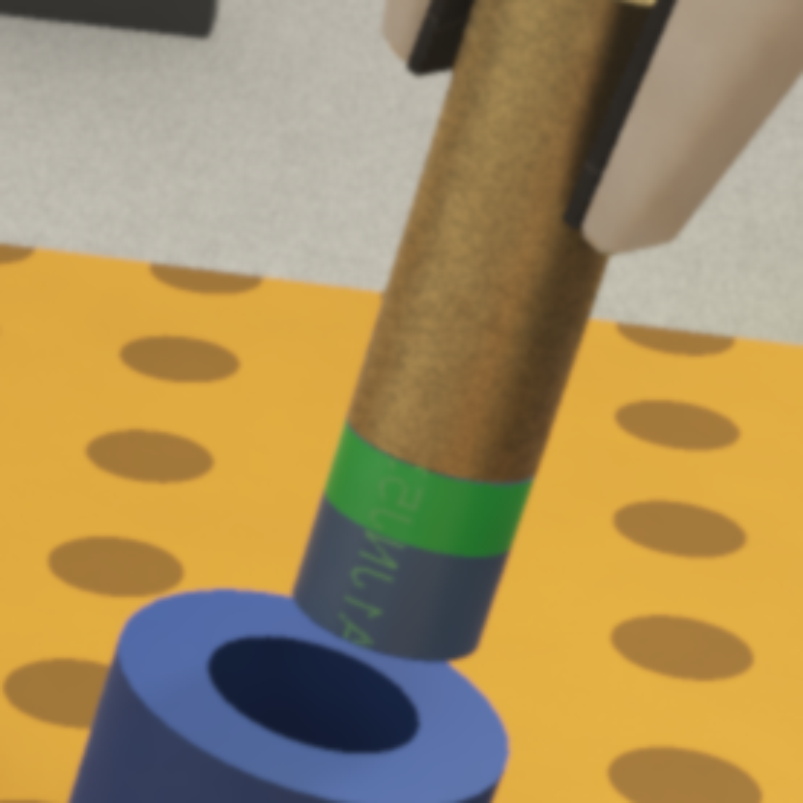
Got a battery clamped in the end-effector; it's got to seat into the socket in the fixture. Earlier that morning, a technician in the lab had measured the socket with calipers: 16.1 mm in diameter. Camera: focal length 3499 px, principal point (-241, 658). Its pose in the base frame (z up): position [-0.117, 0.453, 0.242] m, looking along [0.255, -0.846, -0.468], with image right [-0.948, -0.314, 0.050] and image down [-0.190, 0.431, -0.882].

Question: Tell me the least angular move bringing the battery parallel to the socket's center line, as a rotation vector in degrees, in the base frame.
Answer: [-5, -1, -1]
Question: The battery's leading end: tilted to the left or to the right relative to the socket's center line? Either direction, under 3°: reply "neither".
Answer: neither
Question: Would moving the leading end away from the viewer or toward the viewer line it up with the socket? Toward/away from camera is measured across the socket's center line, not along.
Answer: Toward
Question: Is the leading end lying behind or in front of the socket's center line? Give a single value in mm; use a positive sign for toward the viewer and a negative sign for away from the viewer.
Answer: -6
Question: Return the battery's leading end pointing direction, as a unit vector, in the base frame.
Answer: [0.14, 0.10, -0.98]
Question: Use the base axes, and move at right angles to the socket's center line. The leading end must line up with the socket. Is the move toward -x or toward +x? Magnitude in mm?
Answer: 3 mm +x
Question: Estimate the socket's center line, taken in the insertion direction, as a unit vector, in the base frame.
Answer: [0.17, 0.02, -0.99]
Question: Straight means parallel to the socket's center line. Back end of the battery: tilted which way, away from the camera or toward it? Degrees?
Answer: Away from the camera, 5°
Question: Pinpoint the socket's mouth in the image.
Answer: (313, 693)
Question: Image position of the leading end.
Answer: (383, 621)
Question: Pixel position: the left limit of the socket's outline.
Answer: (209, 657)
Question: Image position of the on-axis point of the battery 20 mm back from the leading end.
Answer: (464, 372)
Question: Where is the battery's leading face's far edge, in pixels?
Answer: (394, 589)
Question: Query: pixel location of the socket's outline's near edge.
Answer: (296, 742)
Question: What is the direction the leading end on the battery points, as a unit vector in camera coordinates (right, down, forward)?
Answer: [-0.22, 0.89, 0.41]
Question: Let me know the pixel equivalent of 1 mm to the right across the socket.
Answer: 13.8
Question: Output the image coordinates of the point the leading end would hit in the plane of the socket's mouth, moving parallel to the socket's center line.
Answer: (365, 672)
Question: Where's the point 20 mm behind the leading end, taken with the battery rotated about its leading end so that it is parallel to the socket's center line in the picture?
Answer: (468, 382)
